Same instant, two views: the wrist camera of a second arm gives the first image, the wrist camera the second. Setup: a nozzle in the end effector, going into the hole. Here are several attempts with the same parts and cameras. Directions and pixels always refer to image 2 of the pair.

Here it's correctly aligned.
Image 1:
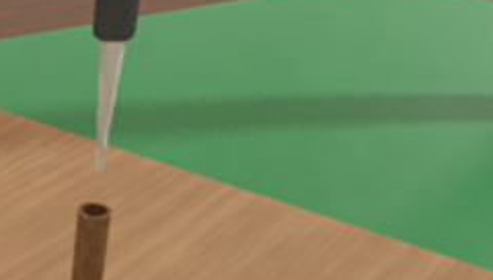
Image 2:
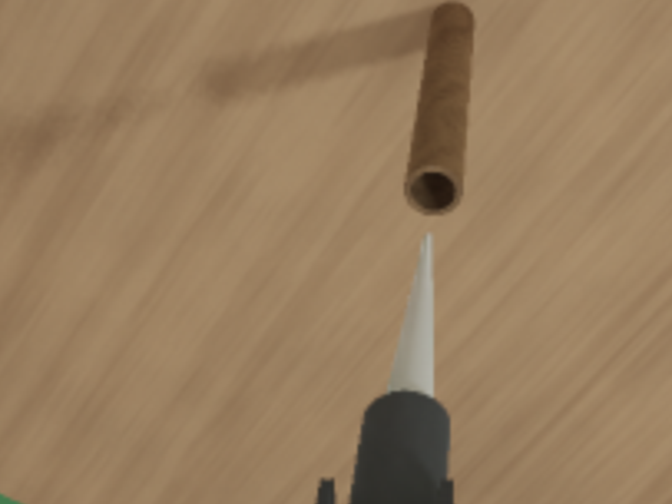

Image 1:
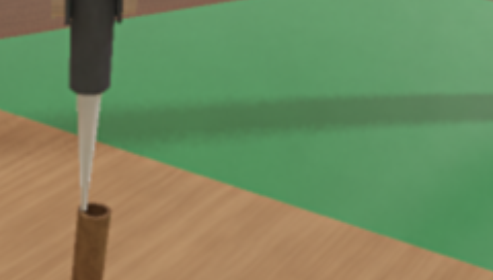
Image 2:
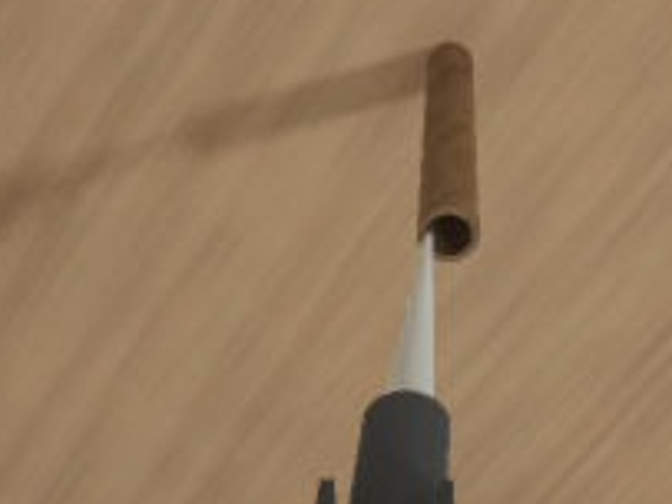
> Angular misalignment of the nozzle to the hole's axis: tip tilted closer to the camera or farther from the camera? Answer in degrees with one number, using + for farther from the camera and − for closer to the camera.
-4
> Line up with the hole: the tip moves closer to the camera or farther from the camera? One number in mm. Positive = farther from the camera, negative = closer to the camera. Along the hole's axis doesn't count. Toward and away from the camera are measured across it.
-0.2
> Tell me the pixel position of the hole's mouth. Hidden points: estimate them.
(448, 235)
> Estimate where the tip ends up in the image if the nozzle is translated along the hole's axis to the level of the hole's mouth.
(428, 236)
